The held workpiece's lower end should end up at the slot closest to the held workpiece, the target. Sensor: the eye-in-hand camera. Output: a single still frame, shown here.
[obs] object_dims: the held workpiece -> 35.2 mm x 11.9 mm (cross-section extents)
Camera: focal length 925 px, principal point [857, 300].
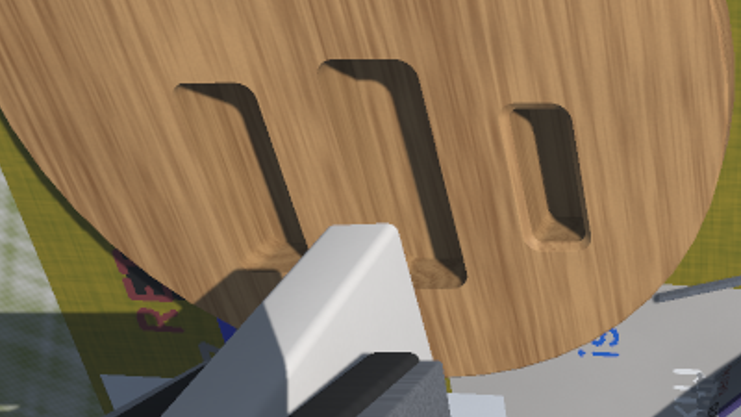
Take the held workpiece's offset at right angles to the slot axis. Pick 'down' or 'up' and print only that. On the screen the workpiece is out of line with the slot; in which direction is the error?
up
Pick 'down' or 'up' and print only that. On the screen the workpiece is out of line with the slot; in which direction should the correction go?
down
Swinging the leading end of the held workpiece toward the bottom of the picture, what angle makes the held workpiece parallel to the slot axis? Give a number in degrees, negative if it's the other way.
-0.6
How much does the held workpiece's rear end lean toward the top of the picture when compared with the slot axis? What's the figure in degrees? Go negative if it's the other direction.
0.6
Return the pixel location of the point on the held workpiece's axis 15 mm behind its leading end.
[355, 358]
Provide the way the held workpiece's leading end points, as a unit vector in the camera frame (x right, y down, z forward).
[-0.10, -0.50, 0.86]
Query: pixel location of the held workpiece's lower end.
[385, 312]
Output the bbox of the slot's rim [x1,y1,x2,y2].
[504, 110, 585, 245]
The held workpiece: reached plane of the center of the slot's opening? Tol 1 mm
No
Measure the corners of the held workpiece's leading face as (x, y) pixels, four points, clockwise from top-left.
[323, 225], [396, 222], [440, 389], [376, 392]
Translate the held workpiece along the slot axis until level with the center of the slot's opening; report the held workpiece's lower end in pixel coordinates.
[514, 149]
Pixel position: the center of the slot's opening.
[546, 180]
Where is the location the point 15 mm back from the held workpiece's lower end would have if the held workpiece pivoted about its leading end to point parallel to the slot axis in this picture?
[348, 359]
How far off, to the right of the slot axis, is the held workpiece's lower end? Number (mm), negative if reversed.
-7
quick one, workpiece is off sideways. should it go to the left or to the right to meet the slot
to the right
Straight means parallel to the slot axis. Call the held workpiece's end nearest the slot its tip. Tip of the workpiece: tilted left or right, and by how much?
Left by 4.8°
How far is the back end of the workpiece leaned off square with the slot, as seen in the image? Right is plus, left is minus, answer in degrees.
4.8°
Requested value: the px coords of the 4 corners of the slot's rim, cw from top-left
[504, 111], [562, 110], [585, 245], [532, 245]
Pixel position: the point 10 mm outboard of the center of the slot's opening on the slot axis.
[536, 197]
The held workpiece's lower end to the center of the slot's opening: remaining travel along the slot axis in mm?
79 mm
